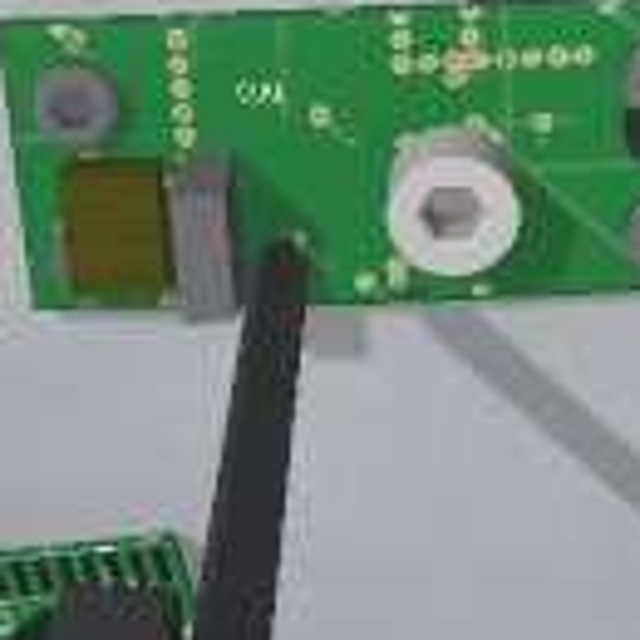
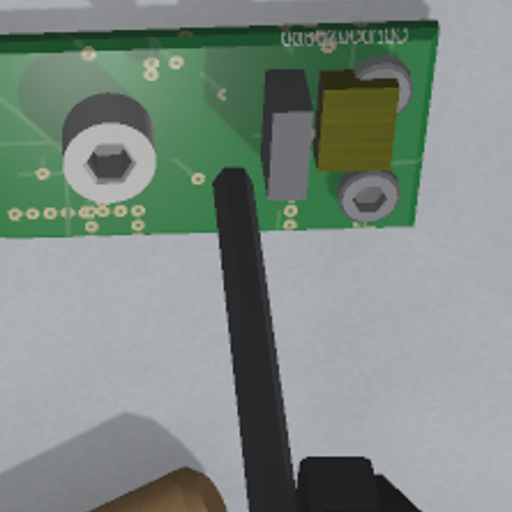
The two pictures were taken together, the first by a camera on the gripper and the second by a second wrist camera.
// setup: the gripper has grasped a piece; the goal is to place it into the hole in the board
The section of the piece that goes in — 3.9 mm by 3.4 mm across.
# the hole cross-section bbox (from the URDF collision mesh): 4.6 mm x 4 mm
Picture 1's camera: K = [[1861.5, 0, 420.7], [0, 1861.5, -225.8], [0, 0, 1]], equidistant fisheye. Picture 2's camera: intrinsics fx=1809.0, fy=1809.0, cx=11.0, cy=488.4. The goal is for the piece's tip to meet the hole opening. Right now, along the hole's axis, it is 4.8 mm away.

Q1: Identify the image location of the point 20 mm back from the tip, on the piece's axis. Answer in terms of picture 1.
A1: (261,414)
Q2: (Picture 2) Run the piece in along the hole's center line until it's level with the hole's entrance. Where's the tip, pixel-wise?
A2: (228,154)
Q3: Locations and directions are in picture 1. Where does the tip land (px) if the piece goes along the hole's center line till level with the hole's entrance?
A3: (286,232)
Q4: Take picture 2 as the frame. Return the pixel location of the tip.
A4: (232,181)
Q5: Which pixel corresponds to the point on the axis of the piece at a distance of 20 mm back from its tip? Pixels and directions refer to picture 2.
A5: (248,307)
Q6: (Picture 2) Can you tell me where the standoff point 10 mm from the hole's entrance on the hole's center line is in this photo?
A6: (112,221)
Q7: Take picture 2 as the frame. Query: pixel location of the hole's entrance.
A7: (109,163)
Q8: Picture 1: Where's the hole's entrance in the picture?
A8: (453,217)
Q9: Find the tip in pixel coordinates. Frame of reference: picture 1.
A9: (281,262)
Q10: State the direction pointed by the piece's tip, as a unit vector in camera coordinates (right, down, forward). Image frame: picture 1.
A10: [-0.01, -0.20, 0.98]
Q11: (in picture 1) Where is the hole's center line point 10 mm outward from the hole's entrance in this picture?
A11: (455,282)
